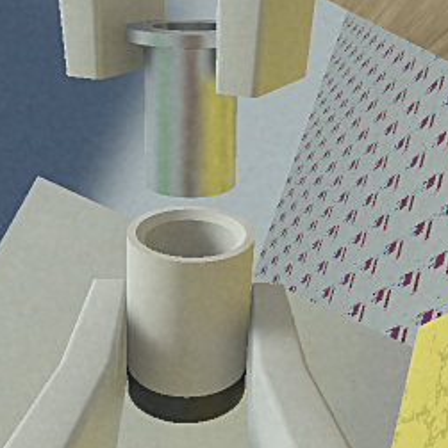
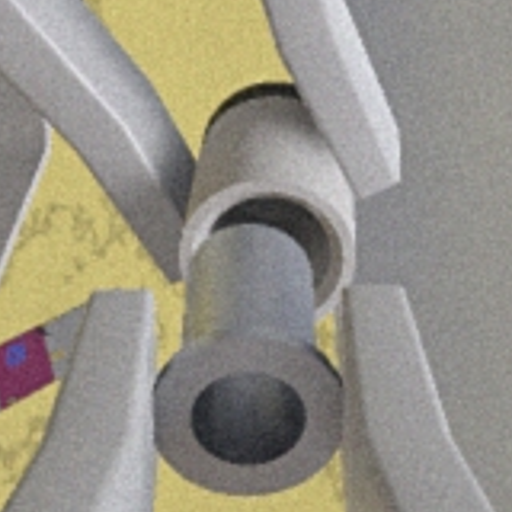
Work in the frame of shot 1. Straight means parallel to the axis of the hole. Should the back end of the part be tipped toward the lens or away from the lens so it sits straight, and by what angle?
Toward the lens, 4°

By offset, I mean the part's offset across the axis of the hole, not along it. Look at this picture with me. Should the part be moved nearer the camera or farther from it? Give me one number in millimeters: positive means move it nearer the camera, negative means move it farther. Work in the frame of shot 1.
-4 mm

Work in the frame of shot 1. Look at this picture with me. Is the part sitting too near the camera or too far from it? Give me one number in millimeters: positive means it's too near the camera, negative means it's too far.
+4 mm

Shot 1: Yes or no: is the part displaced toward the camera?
Yes
